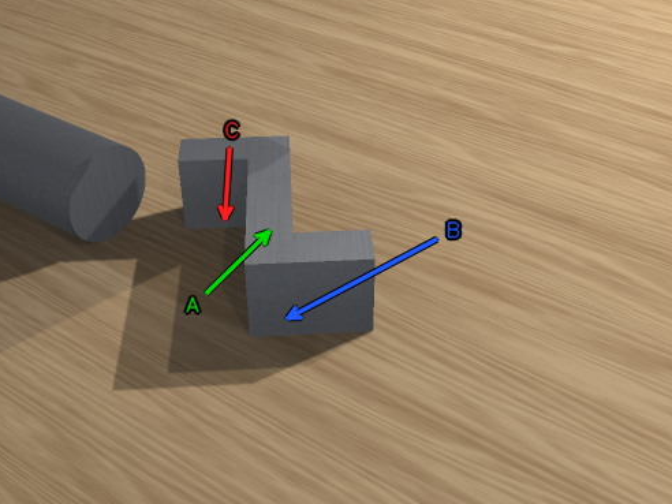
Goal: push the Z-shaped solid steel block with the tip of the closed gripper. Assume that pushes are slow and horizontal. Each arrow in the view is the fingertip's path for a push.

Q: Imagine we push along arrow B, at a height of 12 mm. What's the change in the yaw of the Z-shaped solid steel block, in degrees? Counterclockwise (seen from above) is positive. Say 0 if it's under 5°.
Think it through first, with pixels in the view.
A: The push goes from [436, 239] to [288, 317].
In the view, it goes mostly left.
The center of mass is at [271, 229]. Projected to the push's height, it's at [271, 237].
The push's line passes below the center of mass.
Pushing left, below the center of mass, turns it clockwise.
Answer: -35
